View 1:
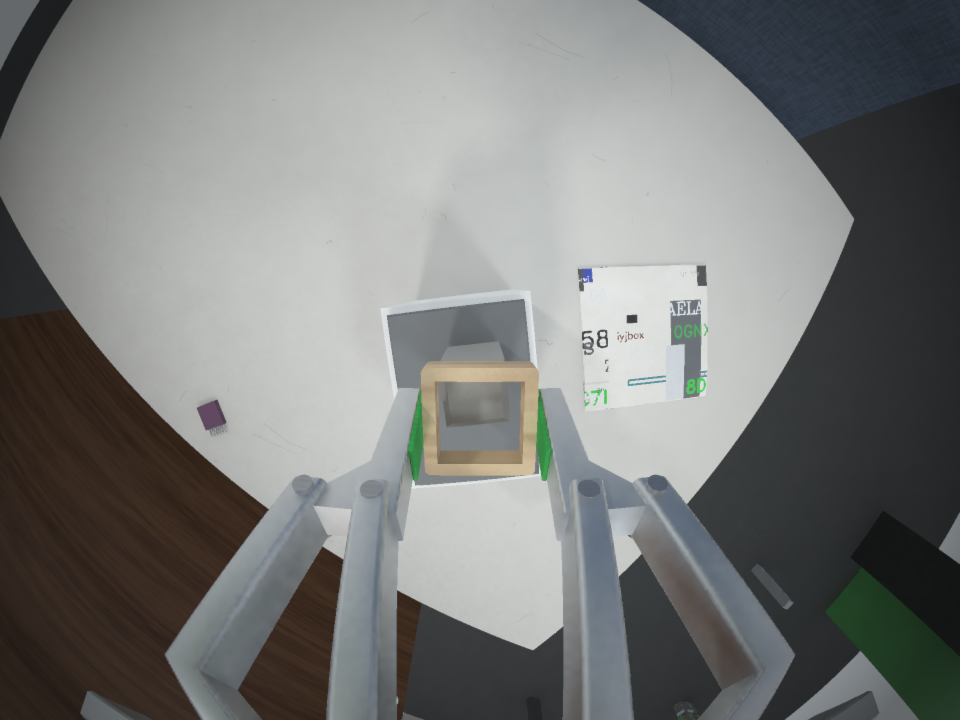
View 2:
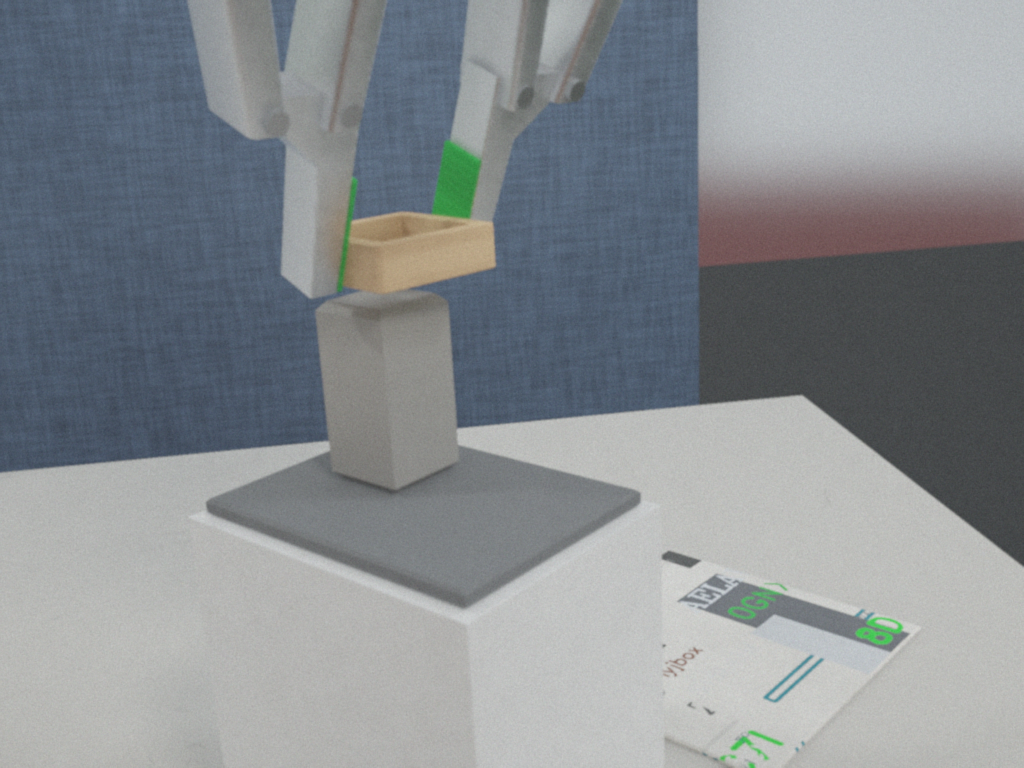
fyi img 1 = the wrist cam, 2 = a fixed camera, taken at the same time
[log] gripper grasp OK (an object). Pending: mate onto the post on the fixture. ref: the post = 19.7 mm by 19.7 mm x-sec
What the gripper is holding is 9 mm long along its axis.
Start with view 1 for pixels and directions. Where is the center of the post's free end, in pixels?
(474, 395)

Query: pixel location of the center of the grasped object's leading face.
(479, 413)

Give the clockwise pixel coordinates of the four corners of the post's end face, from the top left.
(444, 372), (498, 366), (504, 417), (451, 423)

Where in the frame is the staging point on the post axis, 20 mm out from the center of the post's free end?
(473, 417)

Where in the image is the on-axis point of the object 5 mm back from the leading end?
(479, 419)

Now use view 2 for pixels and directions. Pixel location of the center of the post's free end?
(381, 296)

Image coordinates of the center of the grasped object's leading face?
(395, 271)

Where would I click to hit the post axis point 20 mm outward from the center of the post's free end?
(372, 201)

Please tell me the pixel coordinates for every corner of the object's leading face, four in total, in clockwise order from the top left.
(293, 276), (407, 252), (498, 267), (382, 295)

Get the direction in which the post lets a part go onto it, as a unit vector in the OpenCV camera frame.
[0.05, 0.95, 0.30]

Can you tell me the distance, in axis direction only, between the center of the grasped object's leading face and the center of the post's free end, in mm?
5.5

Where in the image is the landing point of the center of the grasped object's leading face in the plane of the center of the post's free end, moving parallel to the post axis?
(398, 297)

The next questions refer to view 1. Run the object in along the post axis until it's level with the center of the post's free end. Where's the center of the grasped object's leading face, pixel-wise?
(479, 407)

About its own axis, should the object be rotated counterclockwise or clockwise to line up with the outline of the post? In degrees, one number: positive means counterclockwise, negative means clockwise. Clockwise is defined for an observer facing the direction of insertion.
6

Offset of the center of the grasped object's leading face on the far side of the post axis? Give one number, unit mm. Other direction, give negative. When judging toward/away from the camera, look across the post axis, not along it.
3.7

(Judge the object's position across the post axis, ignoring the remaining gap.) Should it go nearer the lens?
Yes

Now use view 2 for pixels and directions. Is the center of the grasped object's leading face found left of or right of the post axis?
Right

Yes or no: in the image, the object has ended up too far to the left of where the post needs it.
No

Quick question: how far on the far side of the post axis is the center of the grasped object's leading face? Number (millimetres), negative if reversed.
-2.1

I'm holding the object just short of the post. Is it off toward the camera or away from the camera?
It's off toward the camera.
